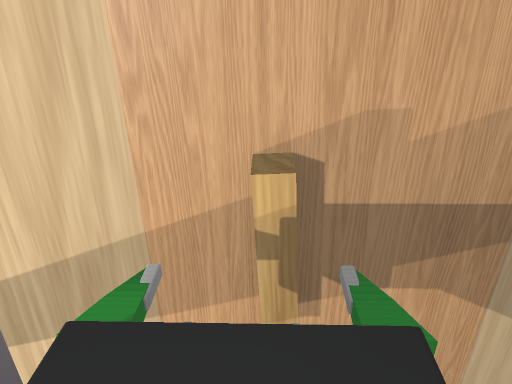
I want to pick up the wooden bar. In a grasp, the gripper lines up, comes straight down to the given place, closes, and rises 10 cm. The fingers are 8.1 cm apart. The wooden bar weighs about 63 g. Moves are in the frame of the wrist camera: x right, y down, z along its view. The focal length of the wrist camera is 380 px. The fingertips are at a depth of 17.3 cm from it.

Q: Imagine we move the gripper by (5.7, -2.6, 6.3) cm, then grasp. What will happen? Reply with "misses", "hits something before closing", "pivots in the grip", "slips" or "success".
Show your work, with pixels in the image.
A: Open fingertips: (278, 206) and (410, 207)
Their height above the table: 1.9 cm
Way in: a finger hits the wooden bar at (269, 220).
Answer: hits something before closing
